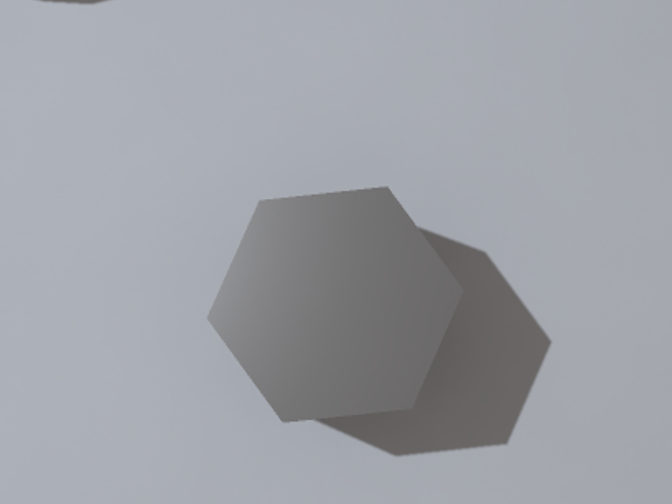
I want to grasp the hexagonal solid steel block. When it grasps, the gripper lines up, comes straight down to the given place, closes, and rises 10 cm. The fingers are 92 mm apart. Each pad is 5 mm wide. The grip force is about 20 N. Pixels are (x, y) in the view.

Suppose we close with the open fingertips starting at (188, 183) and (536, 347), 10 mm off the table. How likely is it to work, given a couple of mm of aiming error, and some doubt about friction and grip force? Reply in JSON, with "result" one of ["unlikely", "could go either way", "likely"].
{"result": "likely"}
